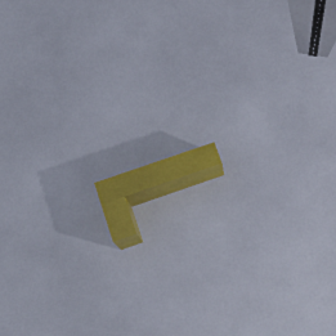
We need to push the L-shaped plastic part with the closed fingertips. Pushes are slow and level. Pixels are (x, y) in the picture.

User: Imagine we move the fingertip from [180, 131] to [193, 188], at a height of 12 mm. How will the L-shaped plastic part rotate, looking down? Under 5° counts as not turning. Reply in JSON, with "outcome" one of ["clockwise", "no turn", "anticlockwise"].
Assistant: {"outcome": "clockwise"}
